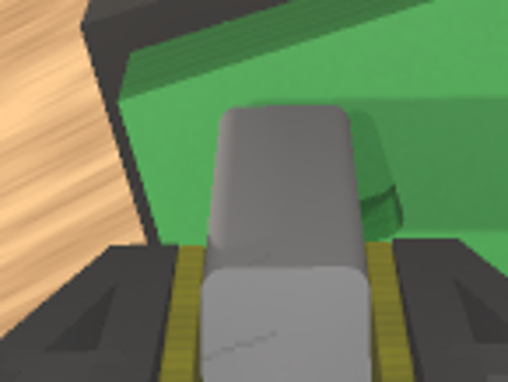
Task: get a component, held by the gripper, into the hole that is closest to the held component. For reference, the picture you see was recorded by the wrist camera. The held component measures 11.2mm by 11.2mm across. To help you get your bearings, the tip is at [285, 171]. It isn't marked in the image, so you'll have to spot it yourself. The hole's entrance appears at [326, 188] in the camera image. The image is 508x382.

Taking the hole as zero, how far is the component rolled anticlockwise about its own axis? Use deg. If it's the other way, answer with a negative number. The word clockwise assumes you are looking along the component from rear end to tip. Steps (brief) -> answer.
Across its tip, its midline runs from [219, 172] to [350, 170]
Matched to the hole, that would run from [222, 190] to [347, 151]
So it's rolled about 17° clockwise
Answer: -17

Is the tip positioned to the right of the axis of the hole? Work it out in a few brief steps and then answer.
Tip at [285, 171], hole at [326, 188]
Gap along the axis ≈ 1.3 mm
Pushed straight in, it lands at [285, 165]
Its miss has a component of 39.5 px to the left
Scale that way ≈ 11.56 px/mm
Offset = 39.5 / 11.56 = 3.4 mm
Answer: no

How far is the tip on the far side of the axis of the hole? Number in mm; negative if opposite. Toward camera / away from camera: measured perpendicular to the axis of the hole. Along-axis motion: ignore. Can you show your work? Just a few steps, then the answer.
Tip at [285, 171], hole at [326, 188]
Gap along the axis ≈ 1.3 mm
Pushed straight in, it lands at [285, 165]
Its miss has a component of 26.5 px nearer to the camera
Scale that way ≈ 11.61 px/mm
Offset = 26.5 / 11.61 = 2.3 mm
Answer: -2.3

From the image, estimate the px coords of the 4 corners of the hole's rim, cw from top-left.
[243, 145], [369, 104], [408, 231], [282, 271]

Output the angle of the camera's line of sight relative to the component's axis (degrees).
22 degrees

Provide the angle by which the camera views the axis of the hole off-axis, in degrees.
22 degrees

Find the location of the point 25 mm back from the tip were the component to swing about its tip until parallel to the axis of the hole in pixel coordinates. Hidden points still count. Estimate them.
[290, 313]
